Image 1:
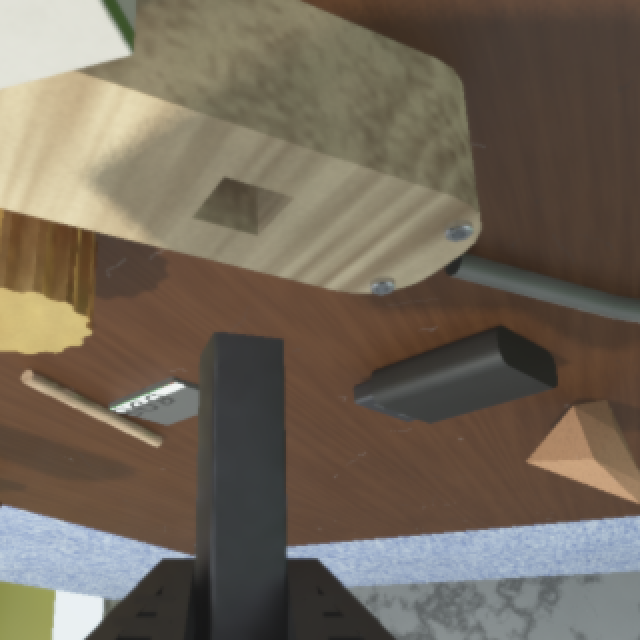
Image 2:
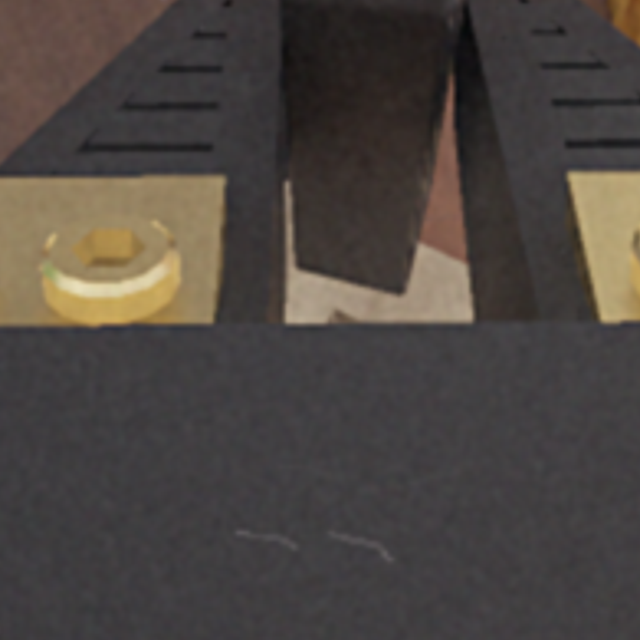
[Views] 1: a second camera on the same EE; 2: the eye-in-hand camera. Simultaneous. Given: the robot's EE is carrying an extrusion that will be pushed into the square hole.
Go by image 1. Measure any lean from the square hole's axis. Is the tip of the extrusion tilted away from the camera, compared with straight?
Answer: No

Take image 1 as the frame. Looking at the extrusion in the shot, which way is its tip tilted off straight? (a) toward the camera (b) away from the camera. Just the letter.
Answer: a

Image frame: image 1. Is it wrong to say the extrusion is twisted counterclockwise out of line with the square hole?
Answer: No

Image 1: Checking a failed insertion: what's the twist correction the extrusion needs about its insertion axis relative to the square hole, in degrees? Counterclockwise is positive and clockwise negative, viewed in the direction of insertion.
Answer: -12°

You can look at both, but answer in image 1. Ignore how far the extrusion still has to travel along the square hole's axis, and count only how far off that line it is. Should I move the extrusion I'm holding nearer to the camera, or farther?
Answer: I should move it nearer.

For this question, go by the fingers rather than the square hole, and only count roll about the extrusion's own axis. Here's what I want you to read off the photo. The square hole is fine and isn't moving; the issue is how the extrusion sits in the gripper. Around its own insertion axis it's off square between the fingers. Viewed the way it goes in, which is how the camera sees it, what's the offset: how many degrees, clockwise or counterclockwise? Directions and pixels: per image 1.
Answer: 15 degrees clockwise
